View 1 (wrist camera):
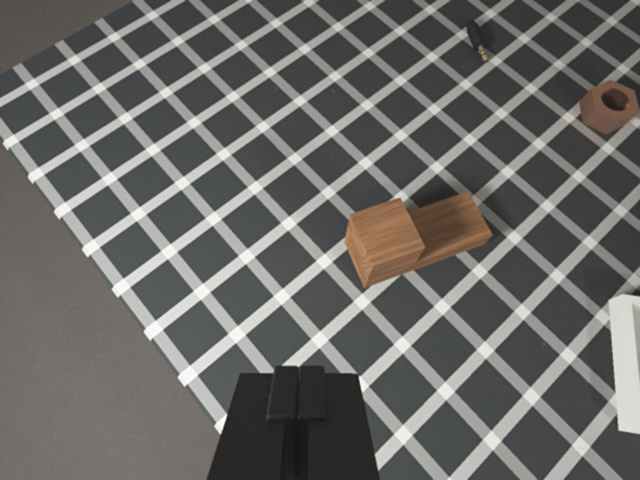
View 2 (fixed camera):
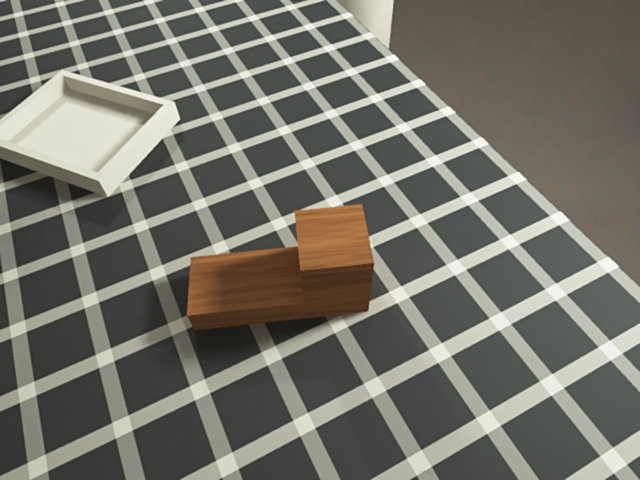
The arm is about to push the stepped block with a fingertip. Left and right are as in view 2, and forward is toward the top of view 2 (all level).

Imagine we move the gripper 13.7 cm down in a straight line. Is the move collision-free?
Yes
